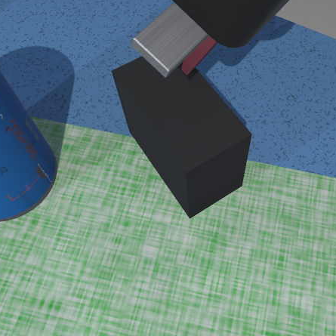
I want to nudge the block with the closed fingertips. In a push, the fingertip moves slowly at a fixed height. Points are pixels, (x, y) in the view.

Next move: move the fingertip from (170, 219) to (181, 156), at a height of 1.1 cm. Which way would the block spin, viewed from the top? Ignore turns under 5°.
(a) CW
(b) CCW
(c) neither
b
